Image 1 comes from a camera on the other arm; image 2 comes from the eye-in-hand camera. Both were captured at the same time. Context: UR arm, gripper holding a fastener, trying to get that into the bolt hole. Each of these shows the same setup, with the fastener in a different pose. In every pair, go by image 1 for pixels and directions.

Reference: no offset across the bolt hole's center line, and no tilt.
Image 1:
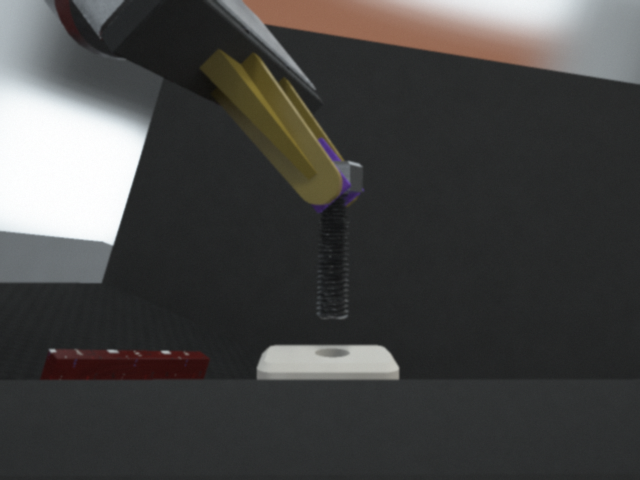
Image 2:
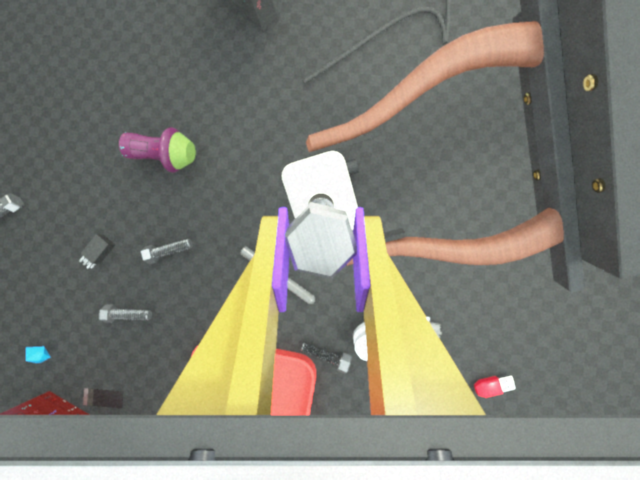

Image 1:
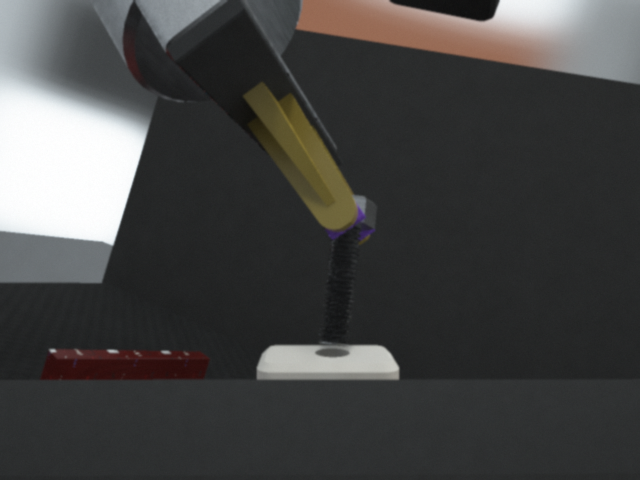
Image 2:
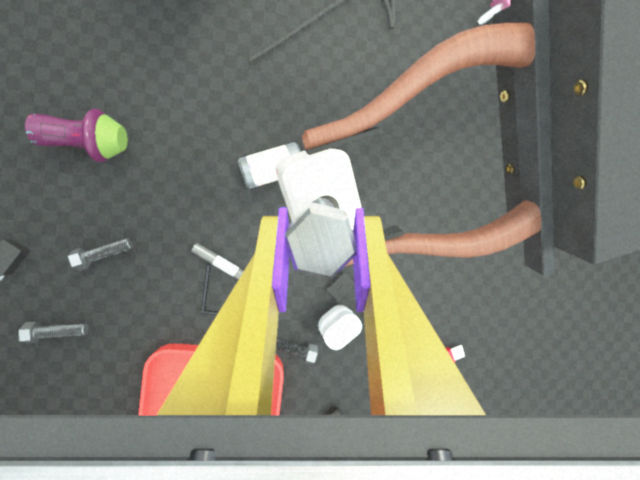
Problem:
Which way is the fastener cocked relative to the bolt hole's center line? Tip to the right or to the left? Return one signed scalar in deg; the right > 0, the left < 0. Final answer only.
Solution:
-6.3
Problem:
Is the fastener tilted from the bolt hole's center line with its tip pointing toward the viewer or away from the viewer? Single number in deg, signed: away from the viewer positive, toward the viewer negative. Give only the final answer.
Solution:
-11.6
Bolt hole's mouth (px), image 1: [332, 352]

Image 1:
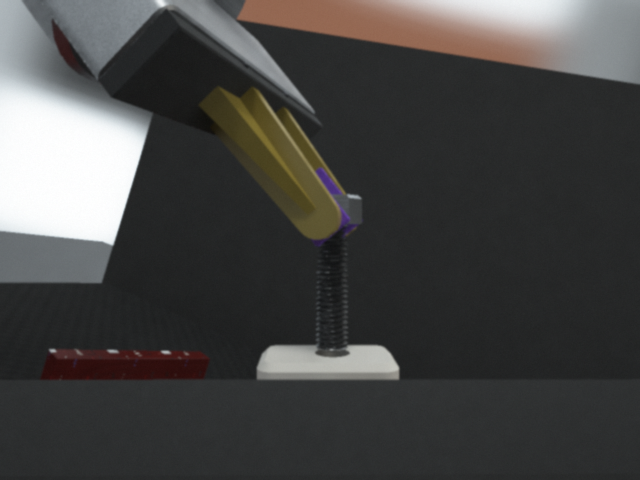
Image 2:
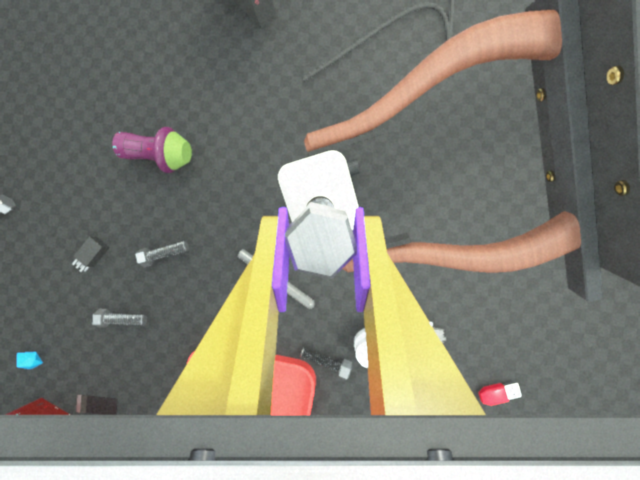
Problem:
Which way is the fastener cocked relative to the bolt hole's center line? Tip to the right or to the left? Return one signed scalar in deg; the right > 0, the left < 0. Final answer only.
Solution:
0.1
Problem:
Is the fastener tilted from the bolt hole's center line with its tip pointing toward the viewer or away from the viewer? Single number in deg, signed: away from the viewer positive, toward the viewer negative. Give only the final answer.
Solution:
0.0
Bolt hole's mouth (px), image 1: [332, 352]

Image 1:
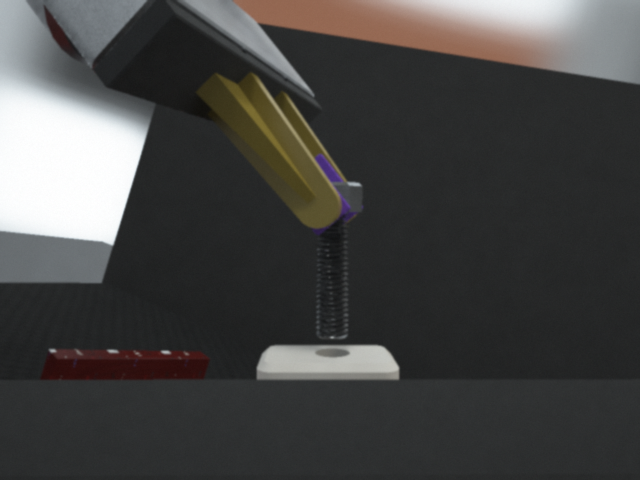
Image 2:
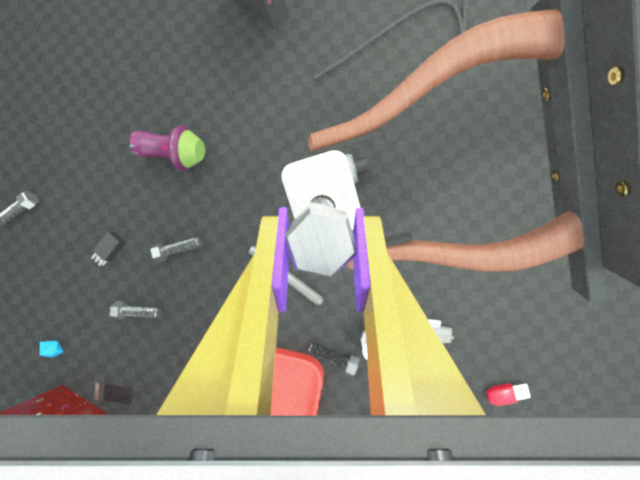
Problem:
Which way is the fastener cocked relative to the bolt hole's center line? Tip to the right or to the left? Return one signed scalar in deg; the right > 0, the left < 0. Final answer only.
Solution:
0.2
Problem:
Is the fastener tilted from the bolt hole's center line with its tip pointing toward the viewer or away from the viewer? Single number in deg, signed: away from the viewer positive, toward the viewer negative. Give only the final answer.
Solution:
2.6
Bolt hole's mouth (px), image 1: [332, 352]
